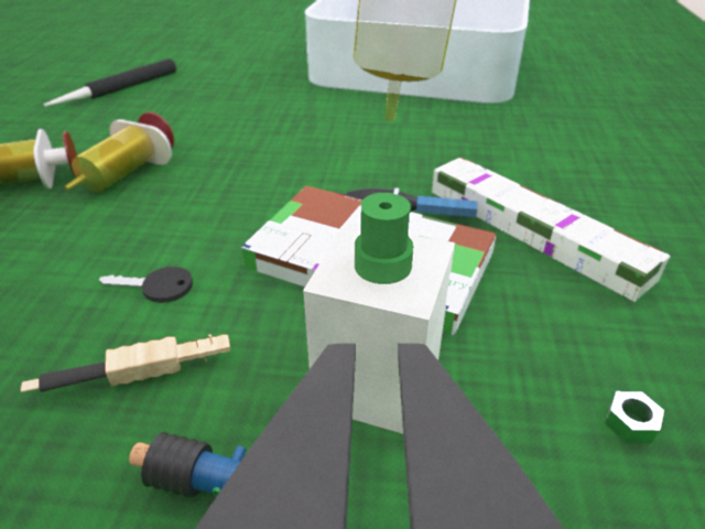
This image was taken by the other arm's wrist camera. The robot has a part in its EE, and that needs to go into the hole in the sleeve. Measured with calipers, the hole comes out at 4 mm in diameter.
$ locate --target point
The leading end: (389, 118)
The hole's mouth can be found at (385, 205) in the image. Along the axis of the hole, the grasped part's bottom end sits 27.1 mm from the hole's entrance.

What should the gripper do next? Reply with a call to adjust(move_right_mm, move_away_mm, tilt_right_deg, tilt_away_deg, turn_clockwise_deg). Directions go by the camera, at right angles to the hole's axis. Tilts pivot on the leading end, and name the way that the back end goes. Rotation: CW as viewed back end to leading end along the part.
adjust(-0.2, -2.0, -5, 6, 0)
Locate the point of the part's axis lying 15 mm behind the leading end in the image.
(397, 66)
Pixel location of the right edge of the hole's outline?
(392, 205)
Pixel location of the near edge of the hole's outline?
(385, 209)
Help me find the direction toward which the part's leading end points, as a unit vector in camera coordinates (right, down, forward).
[-0.08, 0.71, 0.70]
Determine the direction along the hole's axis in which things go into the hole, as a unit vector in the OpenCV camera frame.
[0.00, 0.78, 0.62]
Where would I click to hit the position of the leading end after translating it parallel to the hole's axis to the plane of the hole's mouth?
(386, 202)
